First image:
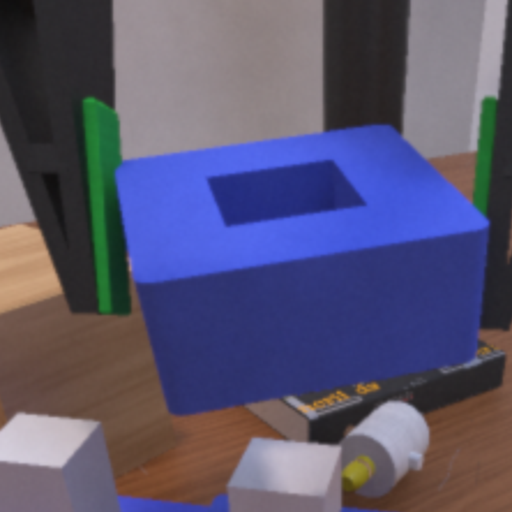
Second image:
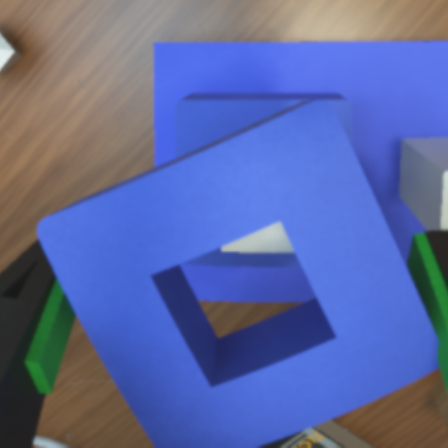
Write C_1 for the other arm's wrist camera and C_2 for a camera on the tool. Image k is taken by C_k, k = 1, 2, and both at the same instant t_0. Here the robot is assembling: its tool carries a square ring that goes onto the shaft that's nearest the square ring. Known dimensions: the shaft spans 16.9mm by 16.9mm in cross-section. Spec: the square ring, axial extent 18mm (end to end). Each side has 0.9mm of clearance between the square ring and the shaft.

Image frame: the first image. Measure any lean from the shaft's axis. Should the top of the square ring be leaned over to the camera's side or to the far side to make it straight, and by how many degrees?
To the far side, 6 degrees.
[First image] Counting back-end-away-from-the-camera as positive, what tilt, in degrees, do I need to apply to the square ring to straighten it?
6 degrees
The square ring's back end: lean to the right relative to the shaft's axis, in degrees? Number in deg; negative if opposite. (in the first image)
-4
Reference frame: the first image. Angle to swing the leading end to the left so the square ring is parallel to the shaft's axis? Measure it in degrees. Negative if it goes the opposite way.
+4
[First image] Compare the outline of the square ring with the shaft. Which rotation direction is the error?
Counterclockwise
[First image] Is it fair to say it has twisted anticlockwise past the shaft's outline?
Yes
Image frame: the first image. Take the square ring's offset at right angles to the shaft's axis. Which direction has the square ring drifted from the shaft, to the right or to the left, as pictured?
It has drifted to the right.
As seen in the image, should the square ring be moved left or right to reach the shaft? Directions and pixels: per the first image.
Left
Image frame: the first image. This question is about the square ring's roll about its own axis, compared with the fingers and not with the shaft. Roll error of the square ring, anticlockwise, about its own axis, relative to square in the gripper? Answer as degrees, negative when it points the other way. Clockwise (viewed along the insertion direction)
+25
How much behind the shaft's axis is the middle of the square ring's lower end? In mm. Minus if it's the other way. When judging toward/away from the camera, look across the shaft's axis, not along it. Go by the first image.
+1.0
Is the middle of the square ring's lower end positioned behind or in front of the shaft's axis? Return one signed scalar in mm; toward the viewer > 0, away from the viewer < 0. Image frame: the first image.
-1.0
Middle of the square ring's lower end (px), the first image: [295, 316]
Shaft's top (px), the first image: [286, 465]
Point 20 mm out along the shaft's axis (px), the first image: [281, 354]
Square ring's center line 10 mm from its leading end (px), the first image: [288, 249]
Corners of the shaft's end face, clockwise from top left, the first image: [252, 437], [341, 446], [324, 496], [227, 486]
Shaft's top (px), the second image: [261, 215]
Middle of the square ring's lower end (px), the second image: [245, 271]
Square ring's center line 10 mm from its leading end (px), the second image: [244, 291]
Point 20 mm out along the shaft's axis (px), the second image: [258, 250]
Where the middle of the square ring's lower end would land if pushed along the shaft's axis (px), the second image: [251, 221]
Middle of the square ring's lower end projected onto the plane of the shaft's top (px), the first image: [299, 462]
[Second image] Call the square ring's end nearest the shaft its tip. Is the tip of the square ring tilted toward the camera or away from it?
away
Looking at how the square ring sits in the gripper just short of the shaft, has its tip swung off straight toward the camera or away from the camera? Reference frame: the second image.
Its tip has swung 7° away from the camera.
